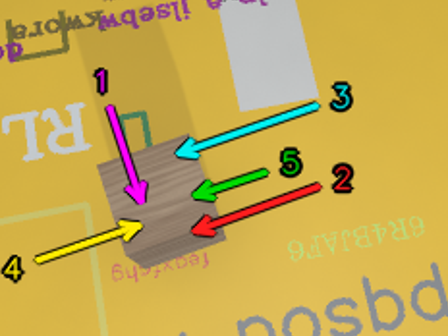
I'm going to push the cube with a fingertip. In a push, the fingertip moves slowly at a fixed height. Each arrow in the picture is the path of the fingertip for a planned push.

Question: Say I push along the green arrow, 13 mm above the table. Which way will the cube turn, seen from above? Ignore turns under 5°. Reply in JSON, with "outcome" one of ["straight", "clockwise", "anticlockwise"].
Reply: {"outcome": "straight"}
